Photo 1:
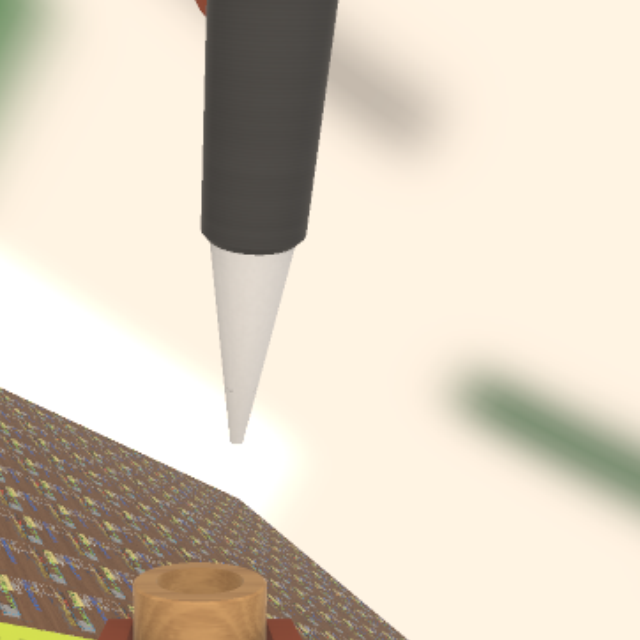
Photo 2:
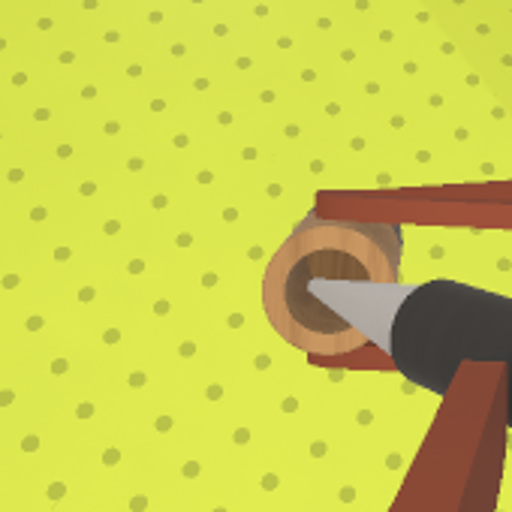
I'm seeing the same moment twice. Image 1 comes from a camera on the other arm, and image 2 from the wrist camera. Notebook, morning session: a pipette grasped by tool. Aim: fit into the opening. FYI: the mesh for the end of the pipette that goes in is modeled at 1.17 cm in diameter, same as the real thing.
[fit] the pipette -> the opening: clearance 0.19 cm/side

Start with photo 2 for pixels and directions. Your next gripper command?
Tilt the pipette's back end 33° left, pivoting on its leading end. Move the pipette 6 mm down in the image. Then guide it straight in.
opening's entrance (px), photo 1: [199, 580]
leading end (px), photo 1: [236, 440]
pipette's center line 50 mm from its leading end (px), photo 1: [264, 97]
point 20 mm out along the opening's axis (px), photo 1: [199, 467]
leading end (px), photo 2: [314, 286]
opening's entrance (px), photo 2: [328, 291]
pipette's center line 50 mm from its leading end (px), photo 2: [506, 358]
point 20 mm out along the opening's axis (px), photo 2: [316, 318]
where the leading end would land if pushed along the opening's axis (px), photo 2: [330, 257]
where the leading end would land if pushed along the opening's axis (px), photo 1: [235, 579]
